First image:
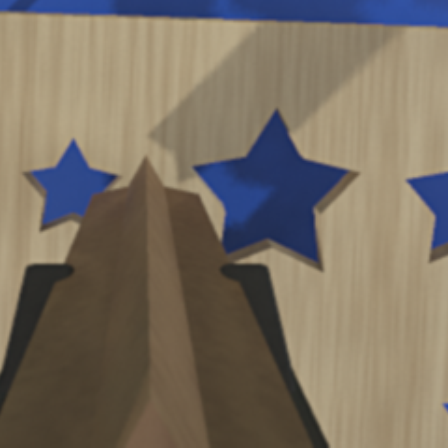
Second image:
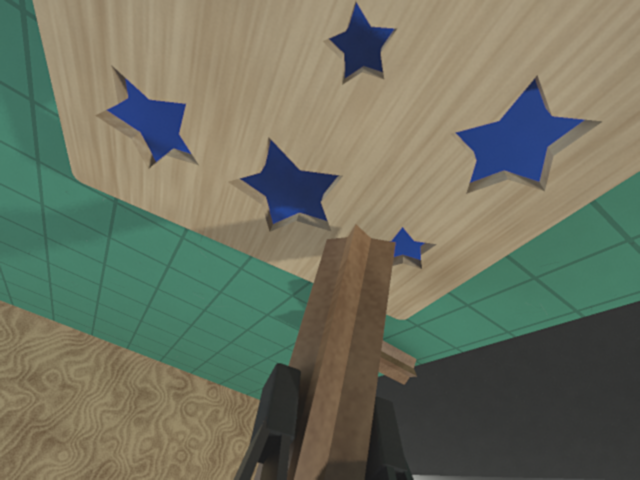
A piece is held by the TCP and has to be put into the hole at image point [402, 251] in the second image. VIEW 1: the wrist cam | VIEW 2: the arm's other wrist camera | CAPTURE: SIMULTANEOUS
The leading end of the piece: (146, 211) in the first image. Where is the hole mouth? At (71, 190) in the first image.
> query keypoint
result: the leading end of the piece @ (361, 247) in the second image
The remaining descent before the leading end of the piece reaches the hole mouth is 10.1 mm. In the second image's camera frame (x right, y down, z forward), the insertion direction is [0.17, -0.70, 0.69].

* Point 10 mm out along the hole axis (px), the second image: (402, 268)
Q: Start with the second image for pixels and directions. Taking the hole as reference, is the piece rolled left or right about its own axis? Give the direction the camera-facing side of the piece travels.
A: Left
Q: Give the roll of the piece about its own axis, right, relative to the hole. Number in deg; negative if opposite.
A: -2
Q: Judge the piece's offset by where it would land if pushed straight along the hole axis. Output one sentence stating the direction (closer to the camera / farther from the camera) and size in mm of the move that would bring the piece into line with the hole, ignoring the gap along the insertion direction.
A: Move it 11.5 mm farther from the camera.
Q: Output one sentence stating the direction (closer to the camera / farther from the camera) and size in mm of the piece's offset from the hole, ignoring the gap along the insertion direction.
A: The piece is 11.5 mm closer to the camera.
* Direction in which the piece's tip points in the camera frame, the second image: [0.23, -0.78, 0.58]
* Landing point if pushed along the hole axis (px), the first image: (146, 197)
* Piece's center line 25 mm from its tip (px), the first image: (146, 240)
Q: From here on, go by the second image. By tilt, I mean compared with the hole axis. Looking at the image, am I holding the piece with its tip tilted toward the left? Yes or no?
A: No
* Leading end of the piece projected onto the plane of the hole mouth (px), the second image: (363, 230)
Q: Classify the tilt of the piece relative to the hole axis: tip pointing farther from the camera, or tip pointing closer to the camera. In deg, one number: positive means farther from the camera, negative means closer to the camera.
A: -7
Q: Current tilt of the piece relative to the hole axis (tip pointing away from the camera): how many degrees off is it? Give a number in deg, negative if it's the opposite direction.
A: -7
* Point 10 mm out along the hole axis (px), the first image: (66, 204)
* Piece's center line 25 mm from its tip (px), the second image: (349, 303)
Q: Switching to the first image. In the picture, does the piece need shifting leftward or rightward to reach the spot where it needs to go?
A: It needs shifting leftward.
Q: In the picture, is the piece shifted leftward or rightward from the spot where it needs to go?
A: It's shifted rightward.
